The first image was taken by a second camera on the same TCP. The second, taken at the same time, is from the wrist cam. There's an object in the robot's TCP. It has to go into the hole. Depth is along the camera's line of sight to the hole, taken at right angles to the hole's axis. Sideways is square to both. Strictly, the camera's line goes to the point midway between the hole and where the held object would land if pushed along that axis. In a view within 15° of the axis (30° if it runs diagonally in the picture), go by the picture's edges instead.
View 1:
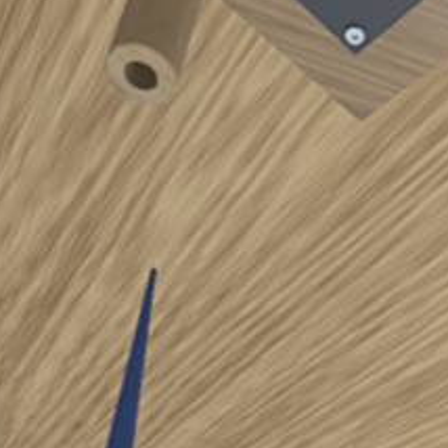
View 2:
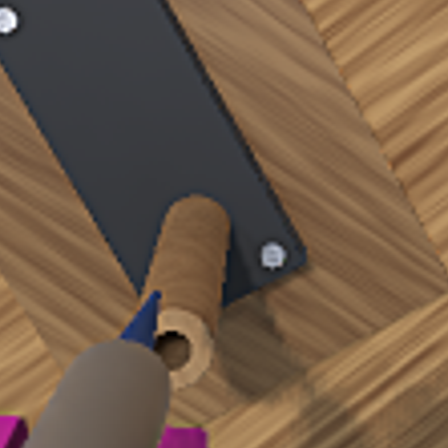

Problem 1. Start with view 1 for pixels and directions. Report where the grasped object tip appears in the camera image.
(153, 269)
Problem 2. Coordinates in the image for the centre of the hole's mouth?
(140, 76)
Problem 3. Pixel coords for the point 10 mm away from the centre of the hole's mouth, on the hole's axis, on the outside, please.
(129, 111)
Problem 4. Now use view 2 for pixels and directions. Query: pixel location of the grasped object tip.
(156, 294)
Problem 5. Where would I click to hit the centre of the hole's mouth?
(170, 350)
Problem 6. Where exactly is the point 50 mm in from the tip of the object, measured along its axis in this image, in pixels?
(120, 381)
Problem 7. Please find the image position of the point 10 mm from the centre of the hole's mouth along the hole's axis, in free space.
(166, 371)
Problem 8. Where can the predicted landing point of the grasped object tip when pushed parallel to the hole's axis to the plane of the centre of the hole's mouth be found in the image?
(171, 238)
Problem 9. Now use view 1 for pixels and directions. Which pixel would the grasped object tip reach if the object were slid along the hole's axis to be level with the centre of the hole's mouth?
(185, 151)
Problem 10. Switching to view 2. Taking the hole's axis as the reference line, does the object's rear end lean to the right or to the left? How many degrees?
left, 1°
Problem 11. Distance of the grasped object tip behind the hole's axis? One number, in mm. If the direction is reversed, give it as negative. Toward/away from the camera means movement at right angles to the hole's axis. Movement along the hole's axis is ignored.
-18
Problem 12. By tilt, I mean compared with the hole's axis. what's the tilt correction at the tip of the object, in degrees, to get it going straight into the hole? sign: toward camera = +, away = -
+6°
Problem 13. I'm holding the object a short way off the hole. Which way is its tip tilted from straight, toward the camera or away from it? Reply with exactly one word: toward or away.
away
